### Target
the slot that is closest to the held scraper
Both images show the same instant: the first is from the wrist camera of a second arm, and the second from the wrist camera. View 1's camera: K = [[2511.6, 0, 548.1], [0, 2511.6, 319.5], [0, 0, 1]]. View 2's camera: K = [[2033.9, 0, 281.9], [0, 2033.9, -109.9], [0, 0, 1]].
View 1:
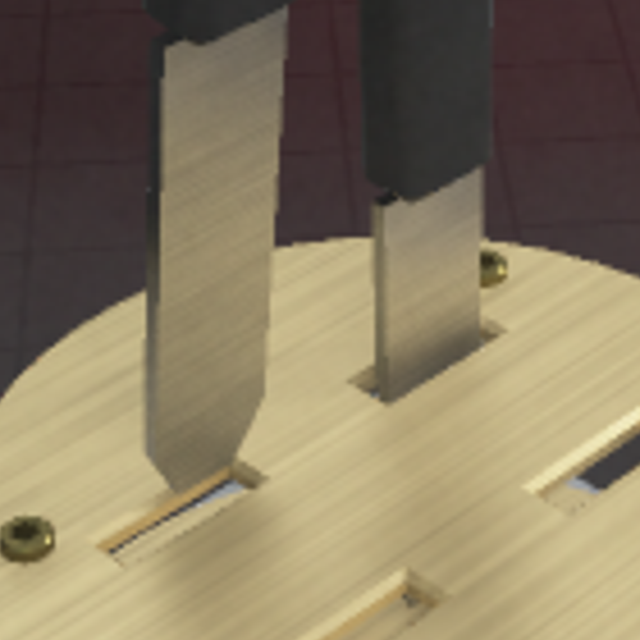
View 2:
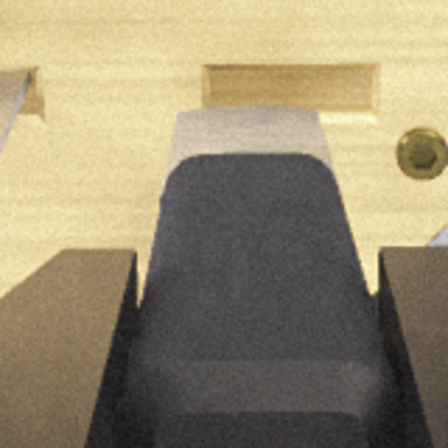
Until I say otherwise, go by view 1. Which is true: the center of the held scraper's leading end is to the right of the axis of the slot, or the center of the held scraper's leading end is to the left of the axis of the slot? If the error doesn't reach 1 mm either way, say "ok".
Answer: Right
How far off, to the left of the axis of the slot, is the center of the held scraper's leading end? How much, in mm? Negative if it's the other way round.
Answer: -2.8
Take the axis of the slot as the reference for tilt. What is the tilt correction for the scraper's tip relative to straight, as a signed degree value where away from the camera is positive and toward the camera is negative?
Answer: -7°
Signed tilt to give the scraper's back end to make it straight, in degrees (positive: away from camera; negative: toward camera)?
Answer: +7°
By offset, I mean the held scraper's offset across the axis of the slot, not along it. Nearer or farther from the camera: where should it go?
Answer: nearer
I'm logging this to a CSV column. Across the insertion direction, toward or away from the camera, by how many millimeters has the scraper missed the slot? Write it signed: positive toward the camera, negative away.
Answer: -4.5
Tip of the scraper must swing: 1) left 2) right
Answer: 2
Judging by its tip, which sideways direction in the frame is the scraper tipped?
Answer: Left
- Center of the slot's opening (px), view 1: (178, 508)
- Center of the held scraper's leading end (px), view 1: (202, 477)
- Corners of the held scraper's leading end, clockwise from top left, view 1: (173, 491), (225, 459), (231, 464), (179, 496)
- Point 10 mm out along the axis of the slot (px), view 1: (172, 435)
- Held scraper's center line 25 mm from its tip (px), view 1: (209, 305)
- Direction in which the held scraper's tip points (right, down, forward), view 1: [-0.12, 0.74, 0.66]
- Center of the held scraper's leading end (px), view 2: (247, 109)
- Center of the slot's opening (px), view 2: (291, 93)
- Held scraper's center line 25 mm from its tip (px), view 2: (248, 142)
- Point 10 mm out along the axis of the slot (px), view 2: (293, 117)
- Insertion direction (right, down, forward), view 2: [-0.01, -0.16, 0.99]
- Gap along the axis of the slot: 0.3 mm
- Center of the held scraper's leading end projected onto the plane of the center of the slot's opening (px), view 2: (247, 109)
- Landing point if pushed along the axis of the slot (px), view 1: (203, 479)
